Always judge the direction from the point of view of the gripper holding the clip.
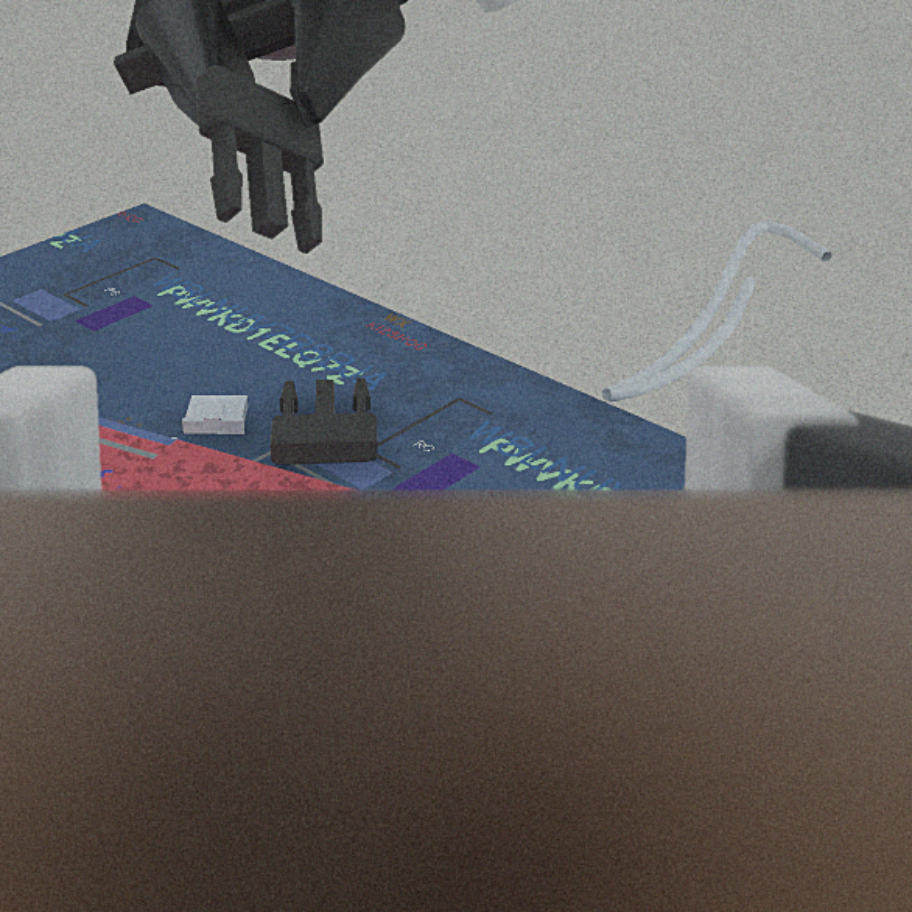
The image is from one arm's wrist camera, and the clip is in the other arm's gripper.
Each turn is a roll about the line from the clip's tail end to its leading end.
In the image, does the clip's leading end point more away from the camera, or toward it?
toward
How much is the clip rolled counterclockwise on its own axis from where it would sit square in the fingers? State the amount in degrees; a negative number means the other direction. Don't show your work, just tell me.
-31
